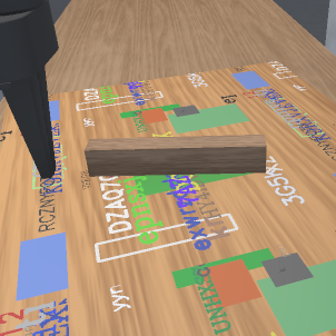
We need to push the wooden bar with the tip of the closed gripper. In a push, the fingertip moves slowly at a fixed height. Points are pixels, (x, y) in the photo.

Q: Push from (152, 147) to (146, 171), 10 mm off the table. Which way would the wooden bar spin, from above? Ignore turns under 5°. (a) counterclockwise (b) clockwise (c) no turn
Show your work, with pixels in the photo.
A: In the photo, it goes mostly down.
The center of mass is at (176, 155). Projected to the push's height, it's at (176, 160).
The push's line passes left of the center of mass.
Pushing down, left of the center of mass, turns it counterclockwise.
Answer: a
